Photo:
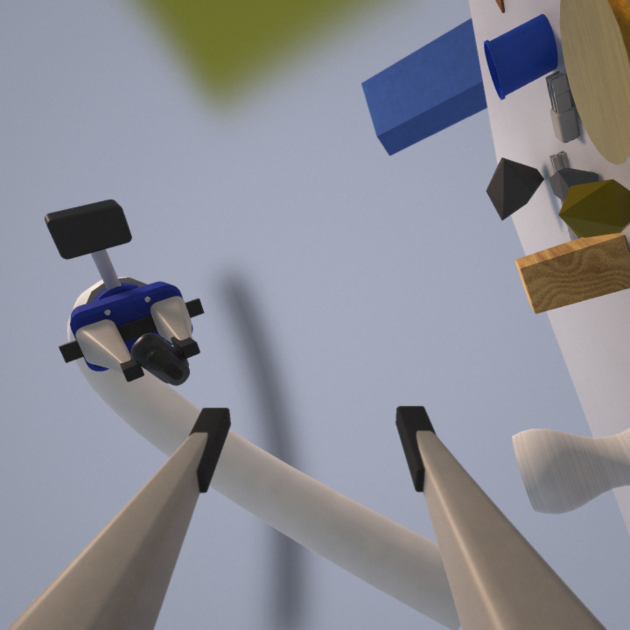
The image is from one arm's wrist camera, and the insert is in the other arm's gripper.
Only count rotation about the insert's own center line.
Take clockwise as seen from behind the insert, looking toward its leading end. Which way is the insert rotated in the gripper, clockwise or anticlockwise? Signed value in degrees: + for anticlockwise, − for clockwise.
-28.1
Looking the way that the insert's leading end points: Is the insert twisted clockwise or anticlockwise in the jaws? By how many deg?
28.1° clockwise
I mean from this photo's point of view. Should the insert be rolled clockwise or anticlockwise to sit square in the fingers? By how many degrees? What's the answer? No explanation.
28.1° clockwise
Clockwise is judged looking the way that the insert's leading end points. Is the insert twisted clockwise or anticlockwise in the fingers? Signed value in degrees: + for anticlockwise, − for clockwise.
-28.1
